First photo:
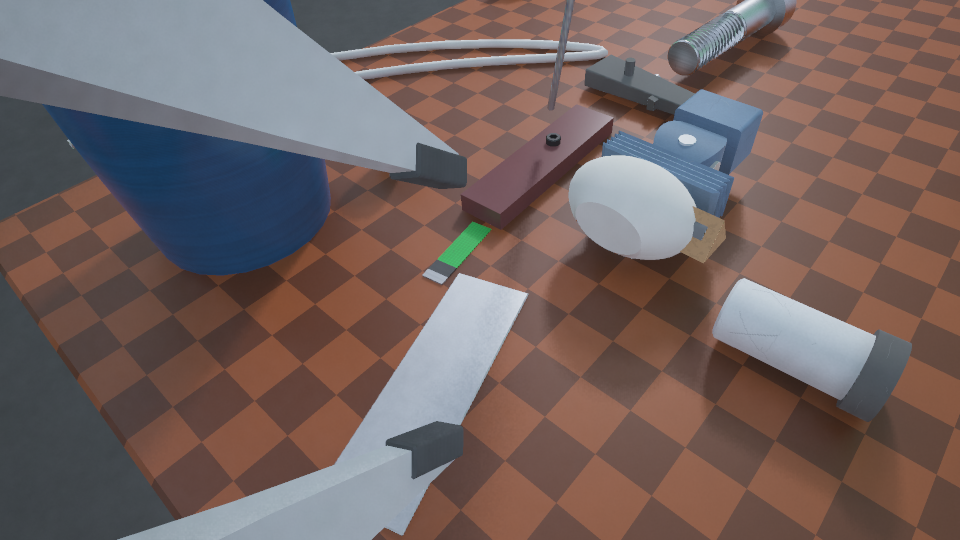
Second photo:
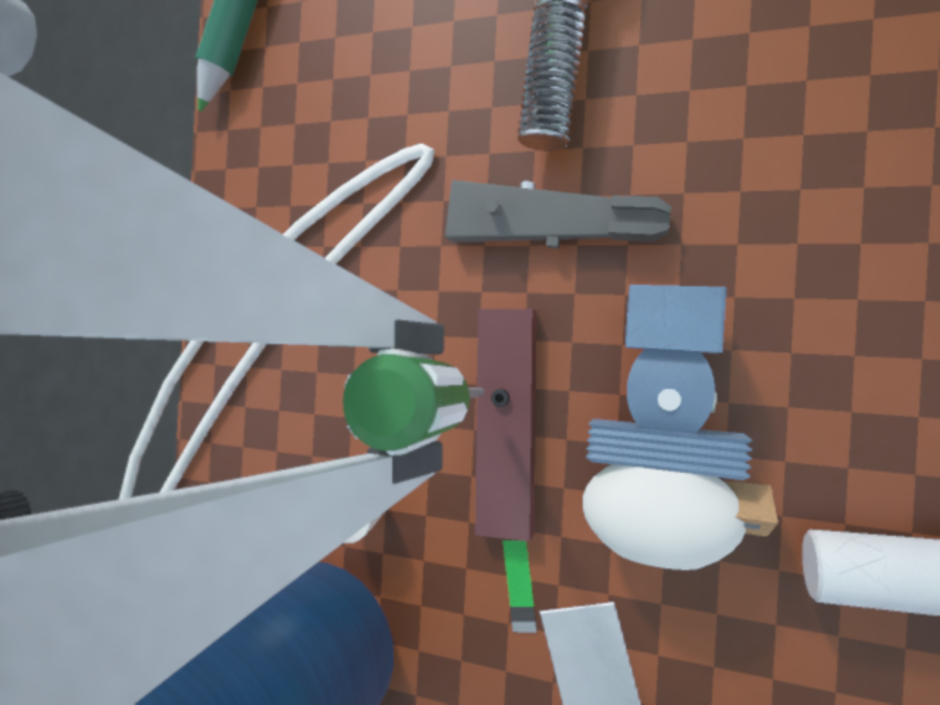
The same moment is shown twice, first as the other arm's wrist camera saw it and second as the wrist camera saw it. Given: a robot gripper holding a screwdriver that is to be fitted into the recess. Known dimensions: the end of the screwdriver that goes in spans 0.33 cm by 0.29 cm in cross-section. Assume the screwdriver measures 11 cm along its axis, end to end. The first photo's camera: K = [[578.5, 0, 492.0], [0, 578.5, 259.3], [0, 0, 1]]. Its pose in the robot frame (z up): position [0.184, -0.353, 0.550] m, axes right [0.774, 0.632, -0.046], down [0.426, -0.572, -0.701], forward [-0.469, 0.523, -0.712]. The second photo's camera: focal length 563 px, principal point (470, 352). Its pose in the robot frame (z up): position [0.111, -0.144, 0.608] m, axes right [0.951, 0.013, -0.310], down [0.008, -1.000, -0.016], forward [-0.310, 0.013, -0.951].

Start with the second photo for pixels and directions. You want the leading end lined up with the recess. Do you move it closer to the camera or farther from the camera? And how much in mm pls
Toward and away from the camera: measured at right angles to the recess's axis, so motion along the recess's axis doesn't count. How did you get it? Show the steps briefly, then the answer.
The second photo: leading end at (480, 391), recess at (499, 398)
The first photo: leading end at (550, 108), recess at (553, 136)
Let g be the gap along the axis, d the offset away from the second photo's camera, and s the offset downward in the second photo
s ≈ -3.8 mm
In the second photo it looks 6.3 mm out along the axis: 0.27 g + 0.96 d + 0.03 s = 6.3
In the first photo it looks 12.4 mm out along the axis: 0.83 g + 0.2 d - 0.51 s = 12.4
Solving: g = 11.8 mm, d = 3.4 mm
Final answer: 3.4 mm closer

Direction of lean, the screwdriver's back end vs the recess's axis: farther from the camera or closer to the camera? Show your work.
If it were straight, the screwdriver would be seen about 17° from end-on
It's seen about 9° from end-on
Its back end leans 17 - 9 = 8° closer to the camera, so its leading end points farther from the camera
Final answer: closer

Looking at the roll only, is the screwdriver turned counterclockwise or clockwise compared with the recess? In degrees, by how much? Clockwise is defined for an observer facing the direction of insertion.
Unclear from this view: probably between 25 deg clockwise and 15 deg counterclockwise. I'd look again from closer, or from another side.

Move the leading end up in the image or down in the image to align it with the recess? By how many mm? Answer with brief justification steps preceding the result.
Leading end at (480, 391), recess at (499, 398)
Gap along the axis ≈ 11.8 mm
Pushed straight in, it lands at (489, 390)
Its miss has a component of 9.6 px up in the image
Scale that way ≈ 2.57 px/mm
Offset = 9.6 / 2.57 = 3.7 mm
Final answer: 3.7 mm down
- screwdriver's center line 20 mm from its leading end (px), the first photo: (557, 69)
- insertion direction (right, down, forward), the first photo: [0.05, 0.70, 0.71]
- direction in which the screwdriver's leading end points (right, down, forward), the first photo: [-0.08, 0.66, 0.75]
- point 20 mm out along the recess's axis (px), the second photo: (484, 401)
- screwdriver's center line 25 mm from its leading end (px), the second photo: (468, 393)
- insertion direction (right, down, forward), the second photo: [0.31, 0.02, 0.95]
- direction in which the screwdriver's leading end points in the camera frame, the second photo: [0.18, 0.05, 0.98]
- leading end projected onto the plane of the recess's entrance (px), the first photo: (549, 130)
